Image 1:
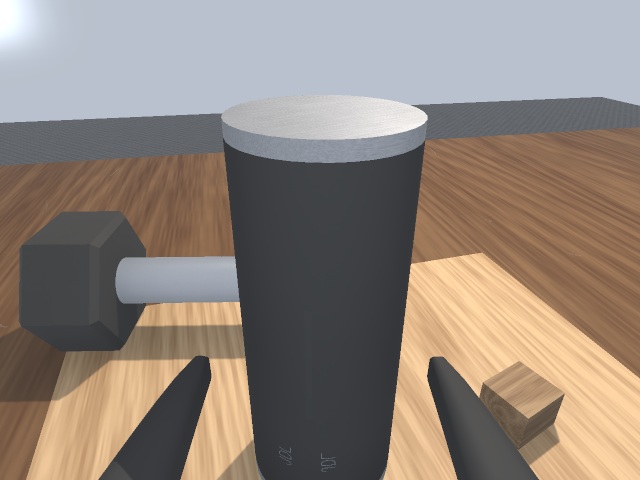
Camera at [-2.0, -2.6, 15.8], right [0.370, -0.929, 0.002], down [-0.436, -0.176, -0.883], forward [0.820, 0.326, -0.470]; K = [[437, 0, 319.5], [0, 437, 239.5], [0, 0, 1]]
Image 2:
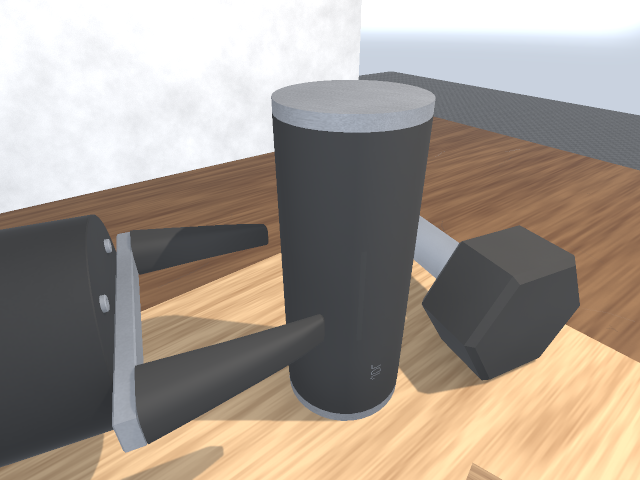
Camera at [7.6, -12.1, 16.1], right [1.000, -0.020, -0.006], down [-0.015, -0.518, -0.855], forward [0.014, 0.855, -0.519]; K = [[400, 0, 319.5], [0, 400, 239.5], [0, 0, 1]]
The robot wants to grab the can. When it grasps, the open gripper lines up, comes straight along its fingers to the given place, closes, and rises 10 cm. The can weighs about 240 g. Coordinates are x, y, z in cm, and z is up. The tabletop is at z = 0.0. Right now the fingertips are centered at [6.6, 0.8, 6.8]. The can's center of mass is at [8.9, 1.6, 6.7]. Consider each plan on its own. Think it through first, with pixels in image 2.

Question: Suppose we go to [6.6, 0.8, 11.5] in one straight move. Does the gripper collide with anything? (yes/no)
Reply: Path of the gripper's tip: [290, 272] to [284, 157]
Height above the table: 6.8 cm to 11.5 cm
Nothing is in the way.
Answer: no

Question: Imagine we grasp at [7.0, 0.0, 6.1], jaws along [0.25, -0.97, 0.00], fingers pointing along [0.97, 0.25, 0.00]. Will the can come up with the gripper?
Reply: Open fingertips: [284, 256] and [321, 358]
Their height above the table: 6.1 cm
Way in: clear.
The fingers overlap it by 0.4 cm from their tips.
They only catch its edge, so the first finger pushes it aside.
Answer: No.

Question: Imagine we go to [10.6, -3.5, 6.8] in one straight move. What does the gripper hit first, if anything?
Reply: Path of the gripper's tip: [290, 272] to [416, 353]
Height above the table: 6.8 cm to 6.8 cm
After 1.5 cm, a finger hits the can at [288, 242].
Answer: The can

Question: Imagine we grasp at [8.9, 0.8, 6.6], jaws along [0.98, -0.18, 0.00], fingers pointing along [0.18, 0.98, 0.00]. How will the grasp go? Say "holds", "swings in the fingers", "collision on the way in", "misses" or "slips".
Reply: Open fingertips: [271, 269] and [426, 284]
Their height above the table: 6.6 cm
Way in: clear.
The fingers overlap it by 1.8 cm from their tips.
Width at the pads: 4.9 cm
Once gripped, the pads press on it about 20° from head-on.
Weight: about 240 g
Center of mass: [346, 262]
The pads can hold that.
Answer: holds

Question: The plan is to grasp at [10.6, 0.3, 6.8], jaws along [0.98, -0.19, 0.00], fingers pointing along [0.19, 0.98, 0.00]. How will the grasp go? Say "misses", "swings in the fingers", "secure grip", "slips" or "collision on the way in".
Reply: Open fingertips: [314, 271] and [476, 287]
Their height above the table: 6.8 cm
Way in: a finger hits the can at [307, 299].
Answer: collision on the way in
